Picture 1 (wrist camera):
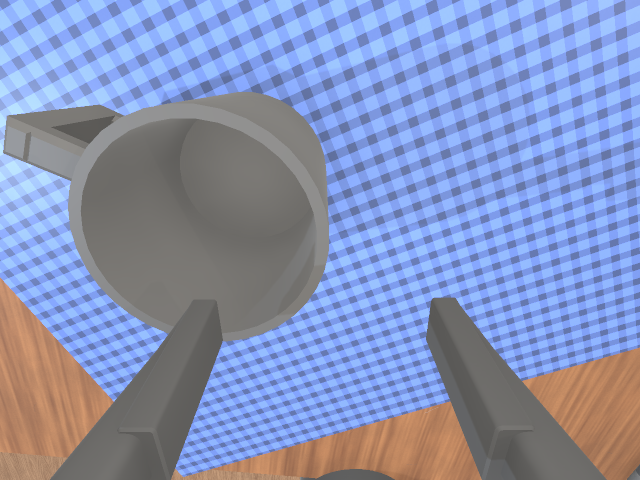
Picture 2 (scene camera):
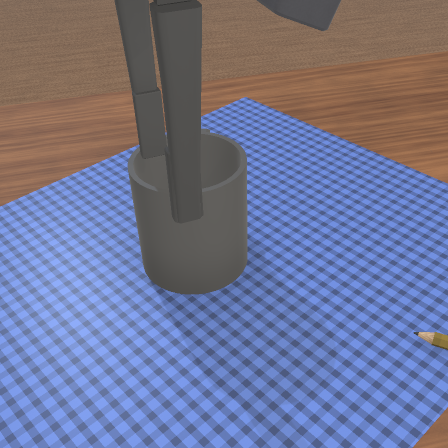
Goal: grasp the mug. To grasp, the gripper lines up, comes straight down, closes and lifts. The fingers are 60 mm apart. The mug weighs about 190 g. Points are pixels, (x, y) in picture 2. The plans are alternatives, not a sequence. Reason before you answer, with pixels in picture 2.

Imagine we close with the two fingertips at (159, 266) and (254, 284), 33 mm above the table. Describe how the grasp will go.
Way in: clear.
Between the pads: nothing. They close 6 mm to the side of it.
Answer: The fingers miss it, and close on air.

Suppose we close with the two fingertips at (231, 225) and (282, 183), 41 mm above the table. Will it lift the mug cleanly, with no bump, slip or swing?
Way in: a finger hits the mug at (225, 180).
Answer: No.
